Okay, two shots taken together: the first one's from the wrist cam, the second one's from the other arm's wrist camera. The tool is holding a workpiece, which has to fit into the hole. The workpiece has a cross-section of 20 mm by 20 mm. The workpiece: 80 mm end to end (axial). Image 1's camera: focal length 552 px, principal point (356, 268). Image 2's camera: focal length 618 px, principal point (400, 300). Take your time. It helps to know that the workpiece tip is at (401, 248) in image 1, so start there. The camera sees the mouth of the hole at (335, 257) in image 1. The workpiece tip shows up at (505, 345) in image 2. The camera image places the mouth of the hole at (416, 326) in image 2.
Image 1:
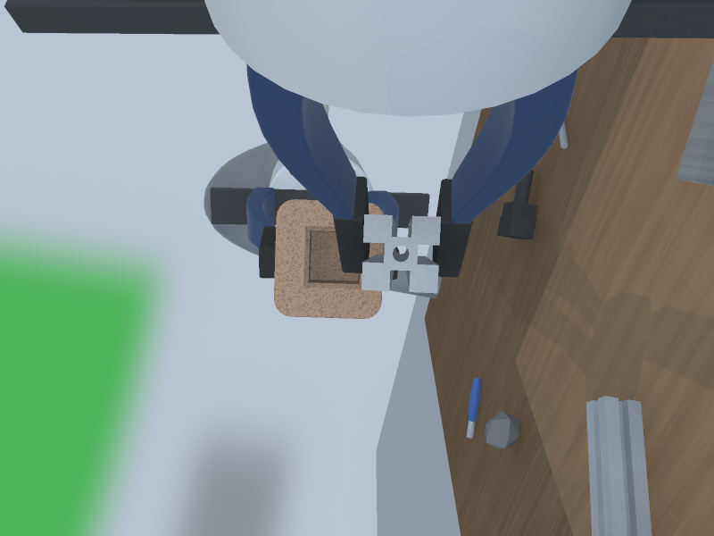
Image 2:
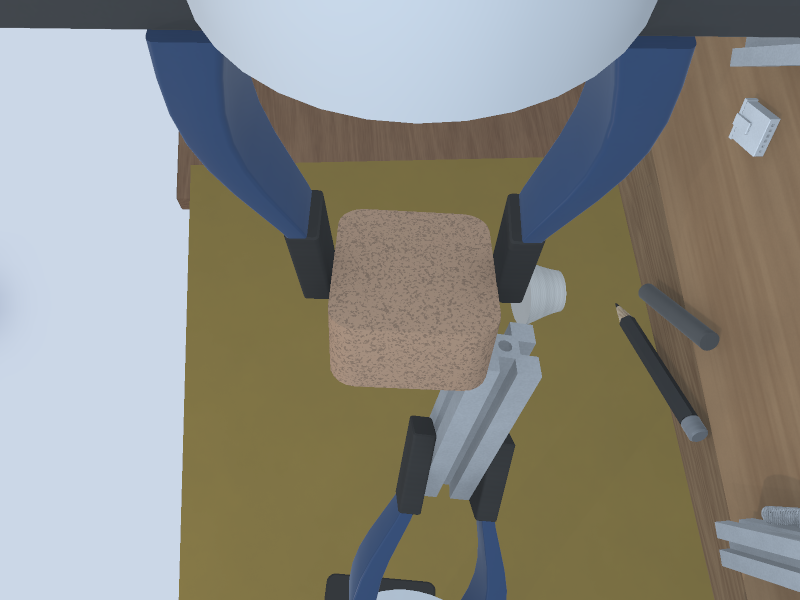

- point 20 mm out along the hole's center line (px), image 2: (411, 367)
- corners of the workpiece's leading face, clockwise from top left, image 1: (377, 223), (426, 225), (424, 274), (375, 272)
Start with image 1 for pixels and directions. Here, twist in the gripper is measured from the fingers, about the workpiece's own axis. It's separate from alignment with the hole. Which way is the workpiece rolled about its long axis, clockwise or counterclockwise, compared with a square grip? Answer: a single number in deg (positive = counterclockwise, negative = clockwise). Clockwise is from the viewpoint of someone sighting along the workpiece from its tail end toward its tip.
0
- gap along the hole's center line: 1 mm
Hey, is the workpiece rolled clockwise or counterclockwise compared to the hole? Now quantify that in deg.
0 deg
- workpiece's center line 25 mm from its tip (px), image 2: (481, 393)
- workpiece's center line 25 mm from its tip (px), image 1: (401, 249)
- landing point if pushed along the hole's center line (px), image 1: (400, 248)
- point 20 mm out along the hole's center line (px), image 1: (335, 259)
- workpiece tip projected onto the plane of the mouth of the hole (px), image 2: (506, 342)
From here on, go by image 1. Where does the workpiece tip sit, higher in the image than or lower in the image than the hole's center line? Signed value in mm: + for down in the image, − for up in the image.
-4
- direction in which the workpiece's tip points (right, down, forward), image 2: [0.19, -0.68, -0.71]
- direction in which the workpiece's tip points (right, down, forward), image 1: [0.08, -0.05, 1.00]
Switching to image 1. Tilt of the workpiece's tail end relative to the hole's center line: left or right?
left
